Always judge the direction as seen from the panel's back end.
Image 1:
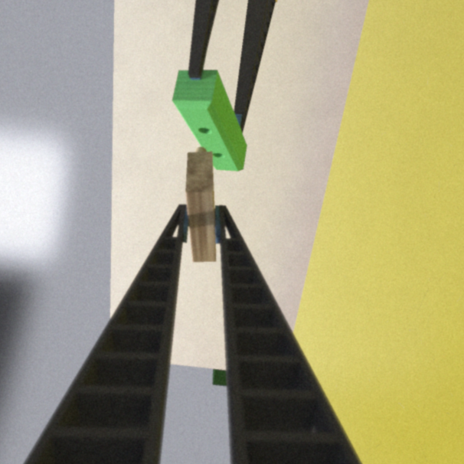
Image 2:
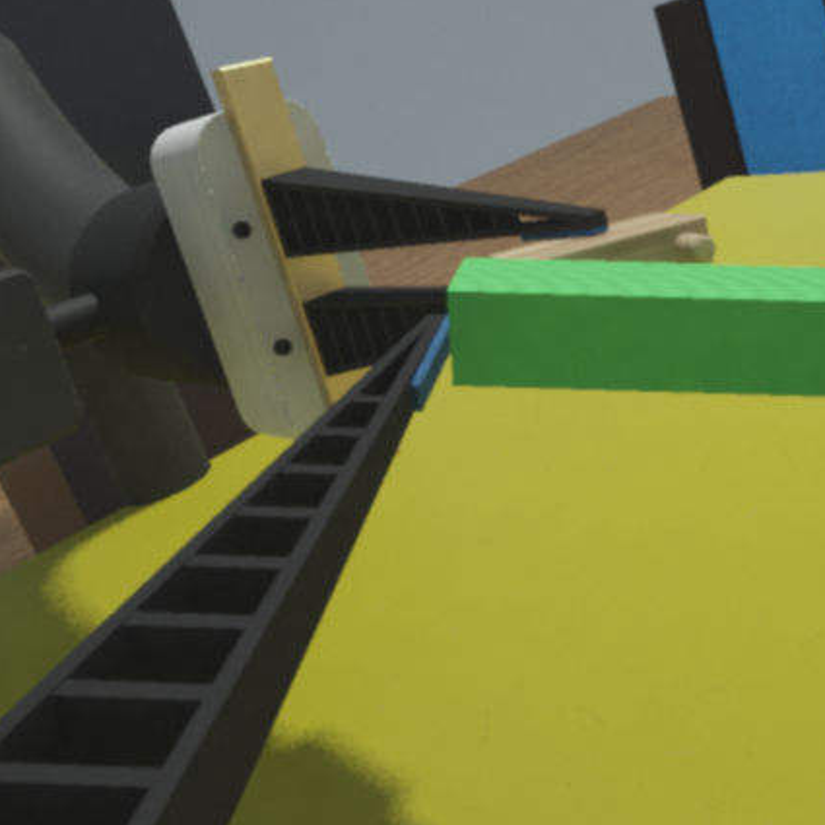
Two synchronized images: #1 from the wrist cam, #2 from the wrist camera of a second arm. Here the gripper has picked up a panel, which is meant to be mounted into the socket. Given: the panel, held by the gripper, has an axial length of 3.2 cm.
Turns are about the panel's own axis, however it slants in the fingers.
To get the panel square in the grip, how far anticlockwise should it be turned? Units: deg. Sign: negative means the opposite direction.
-4

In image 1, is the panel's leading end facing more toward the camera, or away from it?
Away

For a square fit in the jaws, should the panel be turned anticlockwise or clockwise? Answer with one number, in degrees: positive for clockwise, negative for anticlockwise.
4
